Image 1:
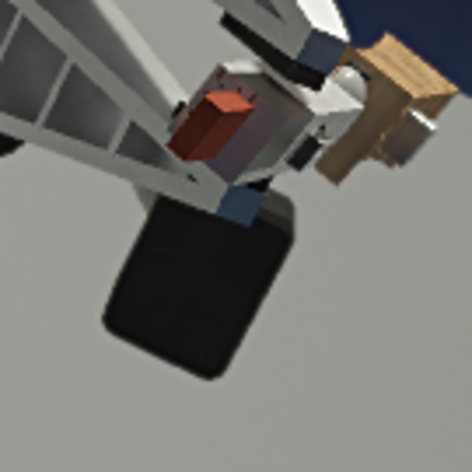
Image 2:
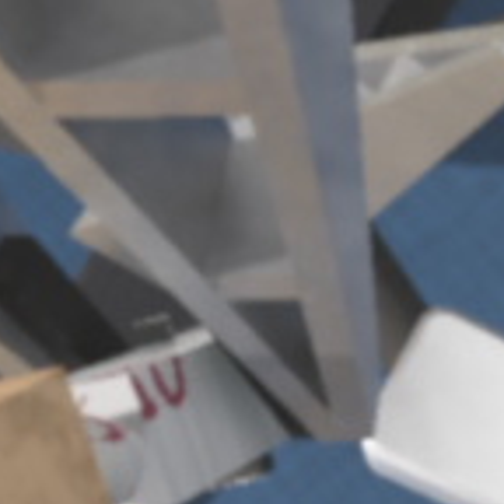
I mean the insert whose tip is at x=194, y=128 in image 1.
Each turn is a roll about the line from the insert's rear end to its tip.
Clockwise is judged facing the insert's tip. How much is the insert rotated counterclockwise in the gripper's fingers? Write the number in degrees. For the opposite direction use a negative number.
-11
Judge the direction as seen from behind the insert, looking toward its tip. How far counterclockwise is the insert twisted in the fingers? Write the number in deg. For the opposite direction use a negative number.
11
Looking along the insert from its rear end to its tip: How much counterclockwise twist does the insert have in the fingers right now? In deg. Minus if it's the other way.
11
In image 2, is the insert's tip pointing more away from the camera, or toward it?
Away
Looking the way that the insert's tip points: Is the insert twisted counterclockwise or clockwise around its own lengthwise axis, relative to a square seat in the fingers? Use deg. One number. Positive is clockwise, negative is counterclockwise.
-11
